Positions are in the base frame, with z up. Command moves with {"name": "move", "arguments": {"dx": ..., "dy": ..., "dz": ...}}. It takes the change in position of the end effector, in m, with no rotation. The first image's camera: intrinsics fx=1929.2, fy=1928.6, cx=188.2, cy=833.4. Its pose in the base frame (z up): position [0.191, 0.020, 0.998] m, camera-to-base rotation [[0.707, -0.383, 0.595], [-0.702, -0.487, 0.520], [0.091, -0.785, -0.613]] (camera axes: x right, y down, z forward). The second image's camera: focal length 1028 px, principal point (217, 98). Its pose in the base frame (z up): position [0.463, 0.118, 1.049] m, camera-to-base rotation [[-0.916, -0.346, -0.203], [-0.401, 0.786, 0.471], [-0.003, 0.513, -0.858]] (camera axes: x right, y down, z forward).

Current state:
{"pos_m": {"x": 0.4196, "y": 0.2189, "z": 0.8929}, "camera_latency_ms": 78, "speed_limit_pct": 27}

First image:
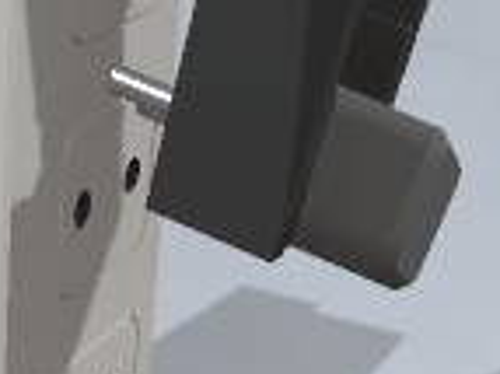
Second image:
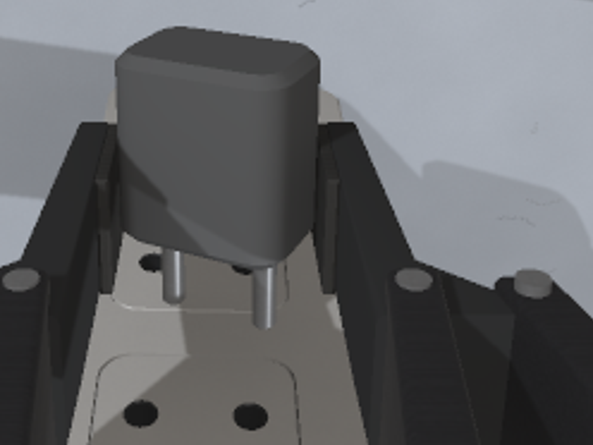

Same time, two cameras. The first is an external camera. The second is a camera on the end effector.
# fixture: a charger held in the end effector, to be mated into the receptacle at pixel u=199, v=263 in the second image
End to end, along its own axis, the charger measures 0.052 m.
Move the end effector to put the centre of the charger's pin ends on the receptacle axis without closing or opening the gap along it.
{"name": "move", "arguments": {"dx": 0.0034, "dy": 0.0014, "dz": -0.0183}}
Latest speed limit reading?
27%
